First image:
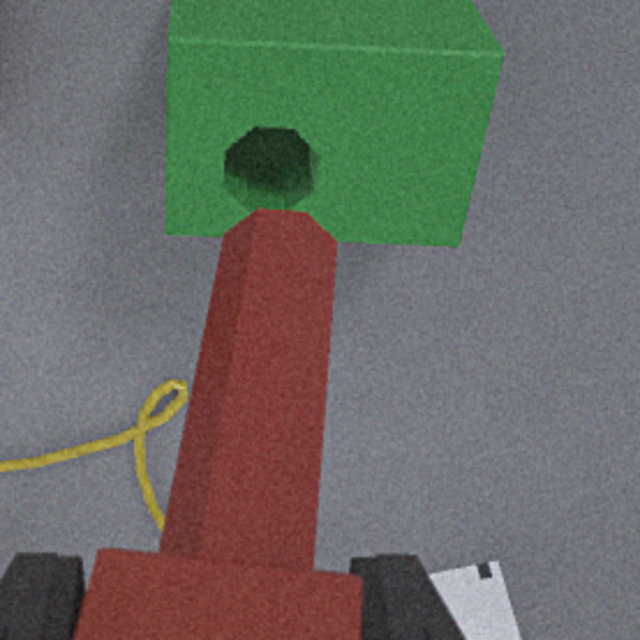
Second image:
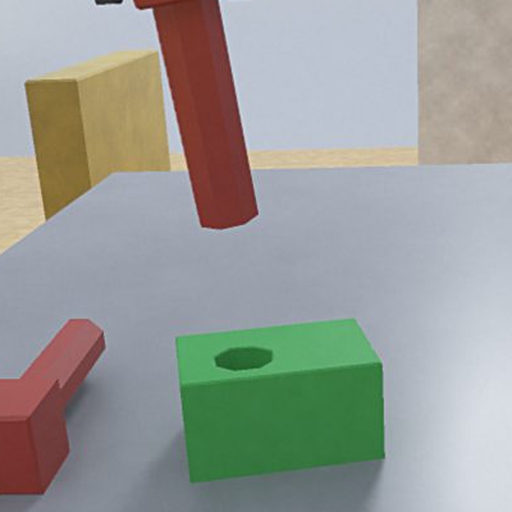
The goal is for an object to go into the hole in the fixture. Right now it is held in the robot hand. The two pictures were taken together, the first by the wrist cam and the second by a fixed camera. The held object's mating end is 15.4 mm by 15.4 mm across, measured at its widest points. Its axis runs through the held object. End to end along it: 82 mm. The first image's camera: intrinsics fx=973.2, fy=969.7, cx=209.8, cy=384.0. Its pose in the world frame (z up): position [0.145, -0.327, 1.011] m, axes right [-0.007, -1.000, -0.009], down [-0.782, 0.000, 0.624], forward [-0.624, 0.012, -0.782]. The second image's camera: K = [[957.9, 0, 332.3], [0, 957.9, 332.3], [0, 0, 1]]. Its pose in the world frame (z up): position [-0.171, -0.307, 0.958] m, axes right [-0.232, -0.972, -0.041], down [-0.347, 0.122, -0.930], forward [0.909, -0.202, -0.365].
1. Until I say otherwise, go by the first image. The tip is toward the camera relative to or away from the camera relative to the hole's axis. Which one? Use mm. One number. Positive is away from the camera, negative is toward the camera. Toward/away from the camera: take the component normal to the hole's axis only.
-6

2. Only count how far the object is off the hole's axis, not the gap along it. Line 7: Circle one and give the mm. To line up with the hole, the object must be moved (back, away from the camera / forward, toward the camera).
Back, away from the camera, 6 mm

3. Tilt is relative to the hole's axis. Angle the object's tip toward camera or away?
away

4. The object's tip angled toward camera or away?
toward

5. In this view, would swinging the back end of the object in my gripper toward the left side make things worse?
Yes

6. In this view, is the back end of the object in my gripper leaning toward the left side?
Yes

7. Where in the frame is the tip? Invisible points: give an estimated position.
[279, 256]

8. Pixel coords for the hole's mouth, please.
[270, 172]

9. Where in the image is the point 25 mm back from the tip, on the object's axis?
[261, 386]

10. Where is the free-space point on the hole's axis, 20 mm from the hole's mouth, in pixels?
[275, 230]

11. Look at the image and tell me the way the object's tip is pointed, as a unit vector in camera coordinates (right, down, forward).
[0.14, -0.72, 0.68]

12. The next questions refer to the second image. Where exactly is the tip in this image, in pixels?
[228, 216]

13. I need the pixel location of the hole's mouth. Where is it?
[244, 357]

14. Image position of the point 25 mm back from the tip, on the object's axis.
[209, 125]

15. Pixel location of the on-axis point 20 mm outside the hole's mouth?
[238, 288]

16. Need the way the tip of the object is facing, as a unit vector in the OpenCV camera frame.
[0.13, 0.85, 0.51]

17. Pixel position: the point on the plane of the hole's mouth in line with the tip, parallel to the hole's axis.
[239, 349]

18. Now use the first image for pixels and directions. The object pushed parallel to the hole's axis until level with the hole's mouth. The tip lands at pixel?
[269, 138]

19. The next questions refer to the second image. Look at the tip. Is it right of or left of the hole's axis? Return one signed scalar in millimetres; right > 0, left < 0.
-1
